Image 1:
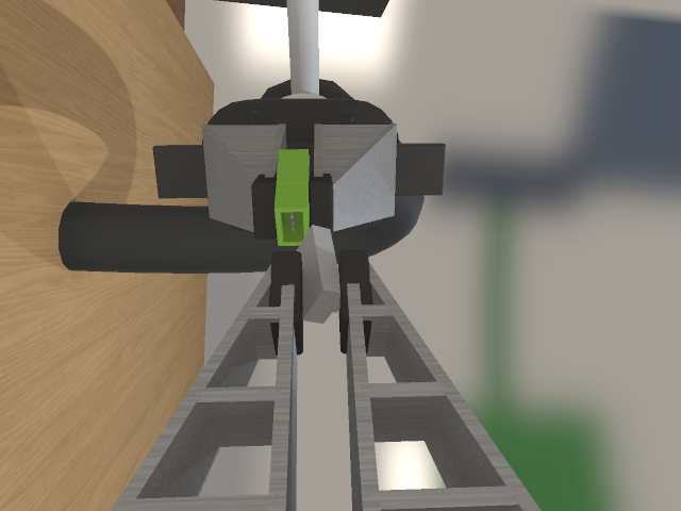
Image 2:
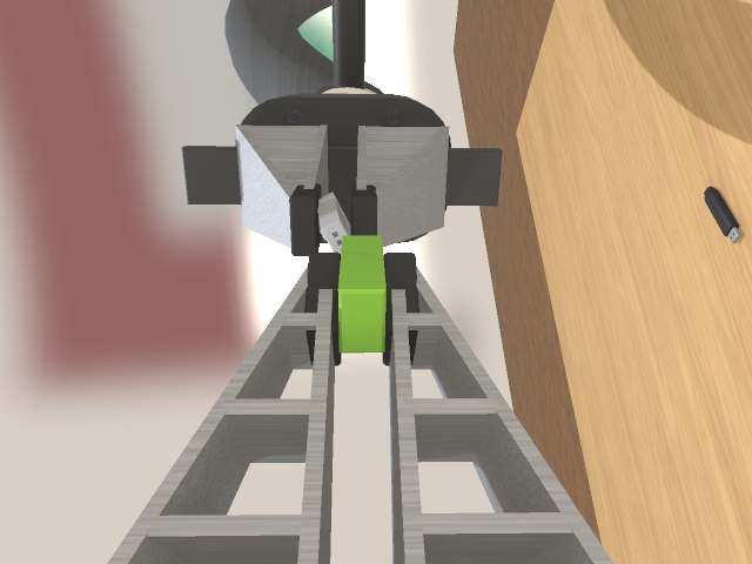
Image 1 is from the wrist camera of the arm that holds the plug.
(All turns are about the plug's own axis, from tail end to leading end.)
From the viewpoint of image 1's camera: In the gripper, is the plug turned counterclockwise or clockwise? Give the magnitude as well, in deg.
clockwise, 26°

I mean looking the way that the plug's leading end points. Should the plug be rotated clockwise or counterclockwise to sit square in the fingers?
counterclockwise

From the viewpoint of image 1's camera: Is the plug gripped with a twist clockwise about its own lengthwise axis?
yes
